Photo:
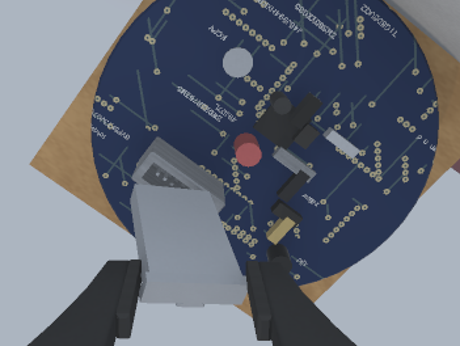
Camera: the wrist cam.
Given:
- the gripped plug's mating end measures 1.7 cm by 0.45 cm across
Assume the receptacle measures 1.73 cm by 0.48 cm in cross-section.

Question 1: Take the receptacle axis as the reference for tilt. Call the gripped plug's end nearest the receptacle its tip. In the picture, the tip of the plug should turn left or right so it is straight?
right
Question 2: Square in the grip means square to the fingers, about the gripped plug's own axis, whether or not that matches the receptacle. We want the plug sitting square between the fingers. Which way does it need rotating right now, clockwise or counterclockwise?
It needs rotating counterclockwise, by 16.4°.
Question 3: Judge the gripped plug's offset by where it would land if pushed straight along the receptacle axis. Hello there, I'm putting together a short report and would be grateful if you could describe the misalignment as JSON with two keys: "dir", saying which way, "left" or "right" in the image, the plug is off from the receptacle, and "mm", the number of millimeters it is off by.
{"dir": "left", "mm": 2}
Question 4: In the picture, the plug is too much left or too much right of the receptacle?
Too much left
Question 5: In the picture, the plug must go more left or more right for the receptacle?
More right
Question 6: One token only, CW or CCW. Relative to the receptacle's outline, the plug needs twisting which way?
CW
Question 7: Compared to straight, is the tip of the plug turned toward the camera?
Yes
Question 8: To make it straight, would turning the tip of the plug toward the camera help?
No
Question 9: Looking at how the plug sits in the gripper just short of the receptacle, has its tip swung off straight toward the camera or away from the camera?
Its tip has swung 12.4° toward the camera.
